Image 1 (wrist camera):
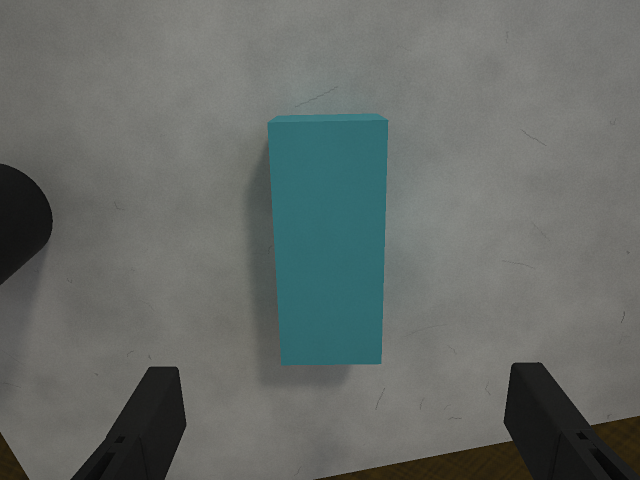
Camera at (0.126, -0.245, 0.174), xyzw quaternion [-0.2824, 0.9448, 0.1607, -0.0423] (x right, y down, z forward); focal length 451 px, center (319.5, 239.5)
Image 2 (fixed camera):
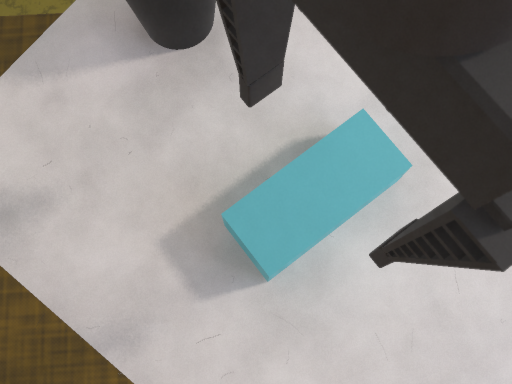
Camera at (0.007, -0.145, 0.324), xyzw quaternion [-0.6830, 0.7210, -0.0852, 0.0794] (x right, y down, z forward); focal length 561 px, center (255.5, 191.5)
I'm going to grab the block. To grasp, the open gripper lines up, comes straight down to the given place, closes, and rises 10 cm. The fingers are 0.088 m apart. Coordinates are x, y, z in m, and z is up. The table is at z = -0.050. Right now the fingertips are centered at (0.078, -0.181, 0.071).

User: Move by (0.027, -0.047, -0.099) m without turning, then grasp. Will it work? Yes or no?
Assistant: Yes

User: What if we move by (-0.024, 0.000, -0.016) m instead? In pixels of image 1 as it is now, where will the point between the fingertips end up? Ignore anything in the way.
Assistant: (404, 396)
